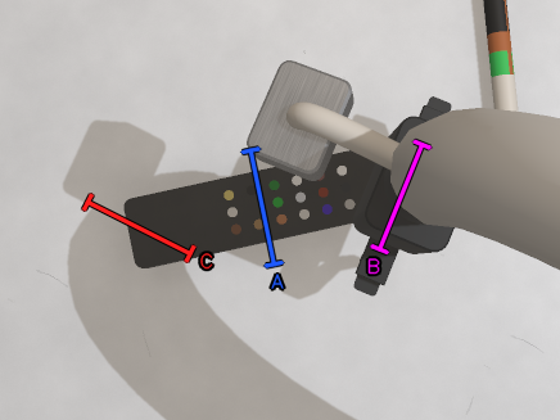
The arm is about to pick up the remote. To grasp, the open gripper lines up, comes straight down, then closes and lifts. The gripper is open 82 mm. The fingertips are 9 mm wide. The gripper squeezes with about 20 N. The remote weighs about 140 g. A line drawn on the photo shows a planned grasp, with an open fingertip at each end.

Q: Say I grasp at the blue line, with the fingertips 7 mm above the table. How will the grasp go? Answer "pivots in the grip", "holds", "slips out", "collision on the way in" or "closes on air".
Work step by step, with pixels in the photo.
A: Open fingertips: (250, 150) and (274, 264)
Way in: clear.
The fingers overlap it by 13 mm from their tips.
Width at the pads: 48 mm
Once gripped, the pads press on it head-on.
Weight: about 140 g
Center of mass: (261, 207), 0 mm horizontally from the middle of where it's gripped
The pads can hold that.
Answer: holds
